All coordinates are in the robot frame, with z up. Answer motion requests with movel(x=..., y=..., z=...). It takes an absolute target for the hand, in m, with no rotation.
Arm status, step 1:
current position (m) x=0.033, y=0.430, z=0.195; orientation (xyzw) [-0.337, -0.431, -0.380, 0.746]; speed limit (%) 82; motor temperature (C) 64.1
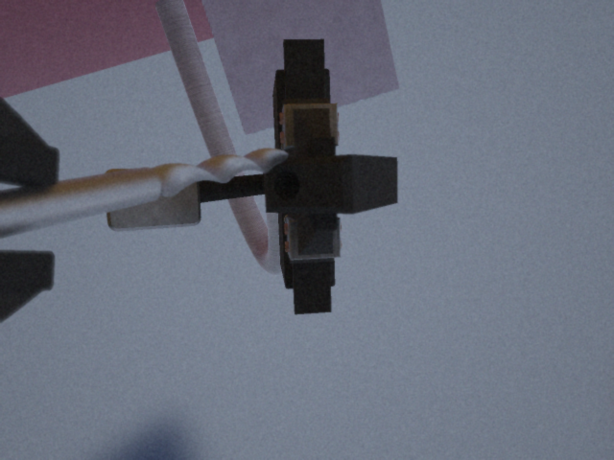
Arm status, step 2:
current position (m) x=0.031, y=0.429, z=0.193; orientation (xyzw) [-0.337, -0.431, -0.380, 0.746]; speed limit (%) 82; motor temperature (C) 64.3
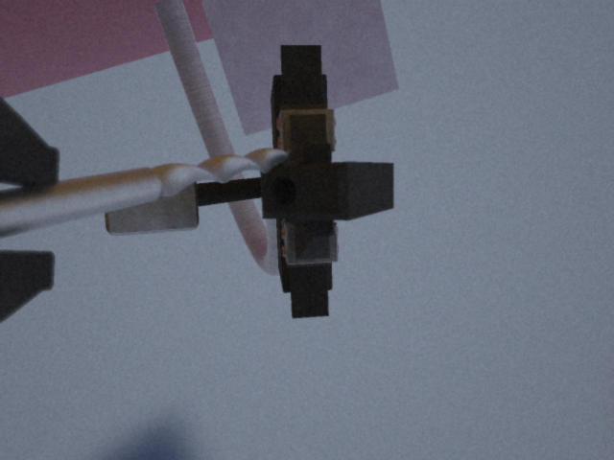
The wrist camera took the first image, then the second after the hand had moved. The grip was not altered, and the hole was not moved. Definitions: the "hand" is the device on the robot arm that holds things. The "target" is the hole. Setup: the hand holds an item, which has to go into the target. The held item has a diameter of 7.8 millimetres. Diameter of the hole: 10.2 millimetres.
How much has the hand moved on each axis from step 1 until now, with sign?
x=-0.002, y=-0.001, z=-0.002
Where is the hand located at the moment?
x=0.031, y=0.429, z=0.193
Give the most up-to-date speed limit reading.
82%
